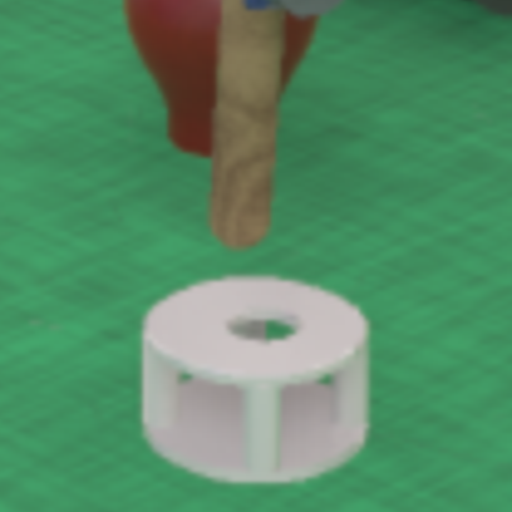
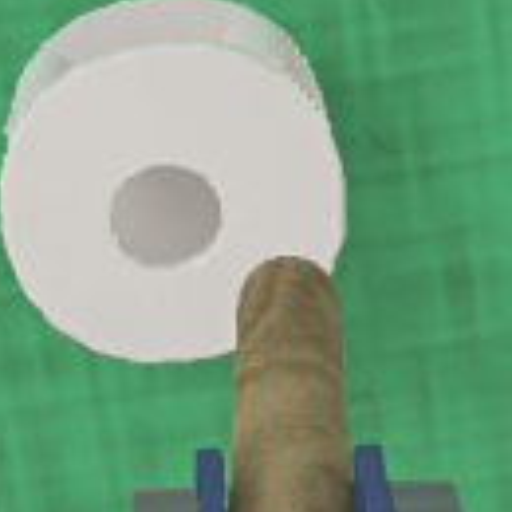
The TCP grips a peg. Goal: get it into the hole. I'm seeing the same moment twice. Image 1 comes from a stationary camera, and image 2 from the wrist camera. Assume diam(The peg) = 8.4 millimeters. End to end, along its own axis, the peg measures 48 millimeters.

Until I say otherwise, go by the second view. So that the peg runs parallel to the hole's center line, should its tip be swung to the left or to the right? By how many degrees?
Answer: left, 4°
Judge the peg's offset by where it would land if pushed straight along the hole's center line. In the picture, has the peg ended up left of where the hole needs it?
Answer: No
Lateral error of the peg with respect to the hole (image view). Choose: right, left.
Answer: Right
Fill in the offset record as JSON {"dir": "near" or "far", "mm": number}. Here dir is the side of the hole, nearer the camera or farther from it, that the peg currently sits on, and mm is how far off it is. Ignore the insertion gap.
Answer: {"dir": "far", "mm": 5}
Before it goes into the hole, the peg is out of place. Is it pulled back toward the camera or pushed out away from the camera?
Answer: Pushed out
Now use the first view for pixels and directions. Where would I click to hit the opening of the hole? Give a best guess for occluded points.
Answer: [263, 323]
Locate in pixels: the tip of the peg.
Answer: [238, 245]
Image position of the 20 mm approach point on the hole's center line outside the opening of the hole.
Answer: [264, 189]
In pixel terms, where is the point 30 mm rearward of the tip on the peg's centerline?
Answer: [250, 46]
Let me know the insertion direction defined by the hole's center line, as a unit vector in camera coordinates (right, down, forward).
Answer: [0.04, 0.91, 0.41]
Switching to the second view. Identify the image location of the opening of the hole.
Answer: [166, 219]
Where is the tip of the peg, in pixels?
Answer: [288, 285]
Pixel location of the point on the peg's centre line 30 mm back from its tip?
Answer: [290, 457]
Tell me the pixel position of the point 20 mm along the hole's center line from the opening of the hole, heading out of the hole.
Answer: [172, 313]
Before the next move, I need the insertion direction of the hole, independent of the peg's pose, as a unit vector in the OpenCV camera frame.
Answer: [-0.02, -0.40, 0.92]
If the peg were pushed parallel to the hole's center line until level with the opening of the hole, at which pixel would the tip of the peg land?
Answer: [282, 253]
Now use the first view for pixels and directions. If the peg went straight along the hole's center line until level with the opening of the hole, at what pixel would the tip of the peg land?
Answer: [238, 291]
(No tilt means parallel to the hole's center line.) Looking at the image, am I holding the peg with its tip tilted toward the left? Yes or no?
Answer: Yes
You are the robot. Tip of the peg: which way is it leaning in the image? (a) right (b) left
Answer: b
